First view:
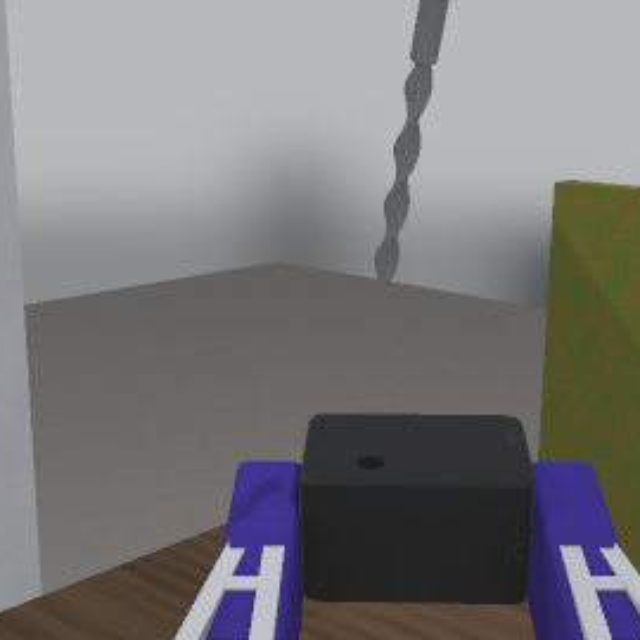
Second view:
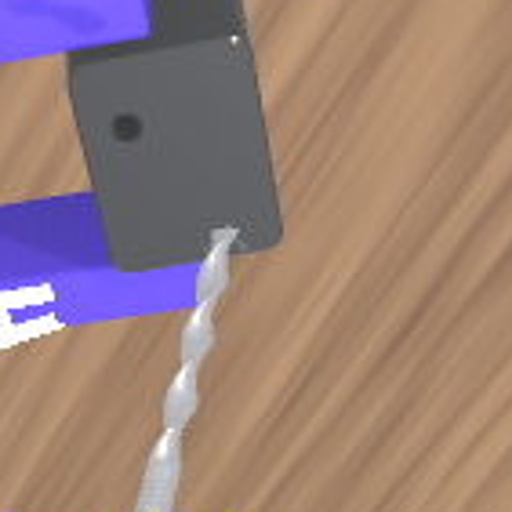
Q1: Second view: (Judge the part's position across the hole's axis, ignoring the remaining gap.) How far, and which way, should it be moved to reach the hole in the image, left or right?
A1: 10.1 mm left
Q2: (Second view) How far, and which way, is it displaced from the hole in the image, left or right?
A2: 10.1 mm right
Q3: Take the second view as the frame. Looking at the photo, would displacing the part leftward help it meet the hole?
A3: Yes
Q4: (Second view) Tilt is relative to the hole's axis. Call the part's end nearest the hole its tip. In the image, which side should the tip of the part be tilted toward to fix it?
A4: Left
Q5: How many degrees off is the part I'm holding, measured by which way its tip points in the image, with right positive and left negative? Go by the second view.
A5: 16°
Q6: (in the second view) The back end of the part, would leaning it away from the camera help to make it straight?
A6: No
